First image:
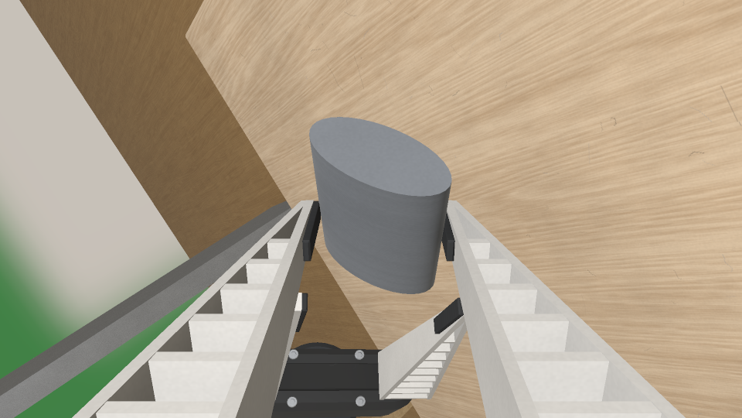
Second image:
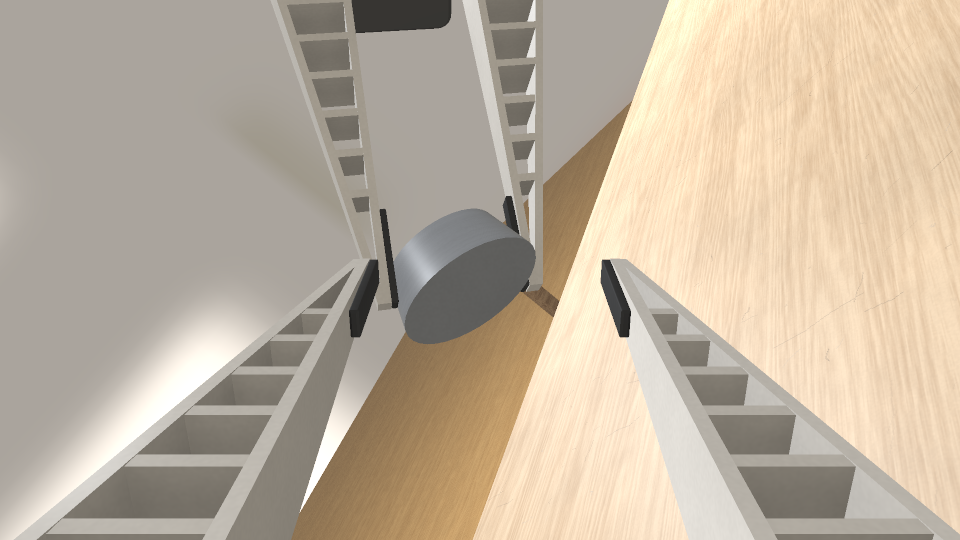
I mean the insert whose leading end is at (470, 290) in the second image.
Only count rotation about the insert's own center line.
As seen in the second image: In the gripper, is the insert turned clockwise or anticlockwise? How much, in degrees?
anticlockwise, 30 deg

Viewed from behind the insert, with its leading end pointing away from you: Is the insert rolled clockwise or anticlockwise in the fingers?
clockwise
